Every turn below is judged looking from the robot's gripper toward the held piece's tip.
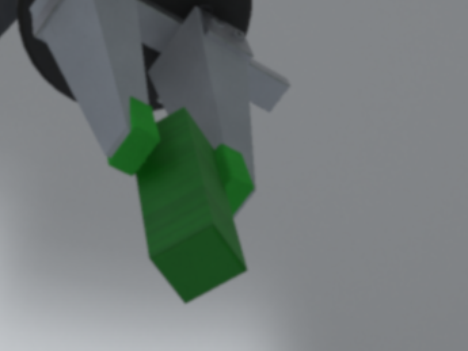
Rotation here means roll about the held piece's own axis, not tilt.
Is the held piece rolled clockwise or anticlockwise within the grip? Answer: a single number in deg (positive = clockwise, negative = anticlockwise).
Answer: -26
